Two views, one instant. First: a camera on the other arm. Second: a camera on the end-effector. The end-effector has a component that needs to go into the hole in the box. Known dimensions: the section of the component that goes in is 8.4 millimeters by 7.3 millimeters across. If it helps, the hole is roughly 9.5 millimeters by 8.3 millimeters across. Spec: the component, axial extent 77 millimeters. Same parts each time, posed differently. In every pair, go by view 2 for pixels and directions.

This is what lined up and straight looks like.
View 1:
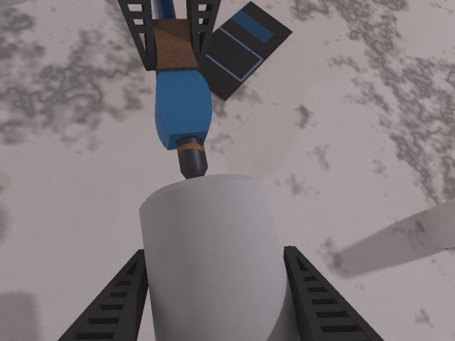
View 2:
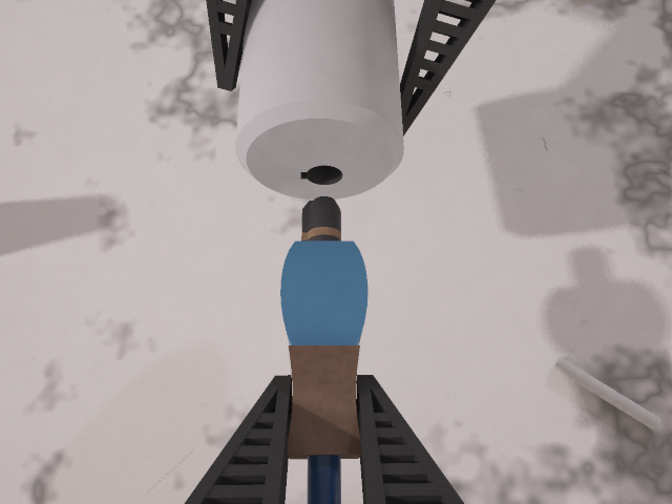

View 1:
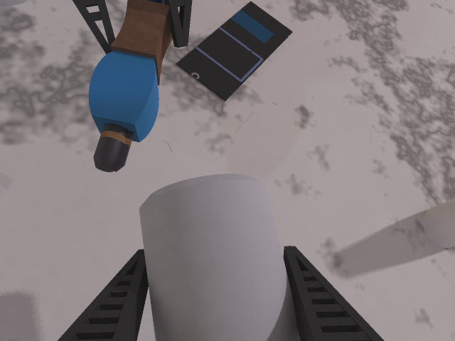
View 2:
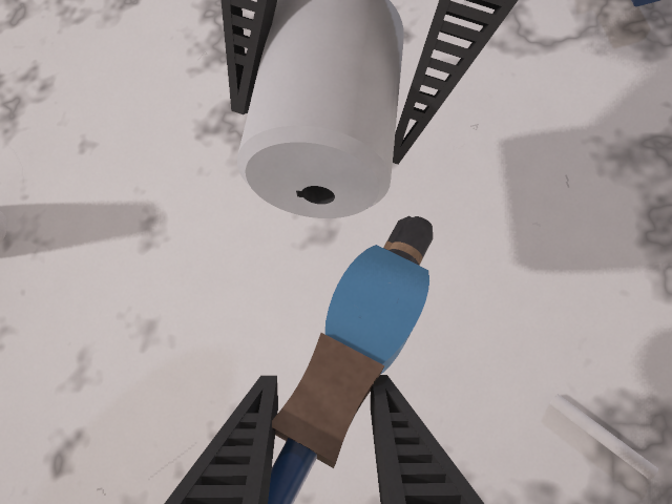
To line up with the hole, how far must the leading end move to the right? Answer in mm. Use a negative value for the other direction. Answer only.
-25
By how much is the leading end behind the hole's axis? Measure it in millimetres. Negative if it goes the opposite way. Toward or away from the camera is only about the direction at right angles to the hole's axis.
-9
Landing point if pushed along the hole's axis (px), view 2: (424, 185)
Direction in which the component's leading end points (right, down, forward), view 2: [0.47, -0.80, 0.37]
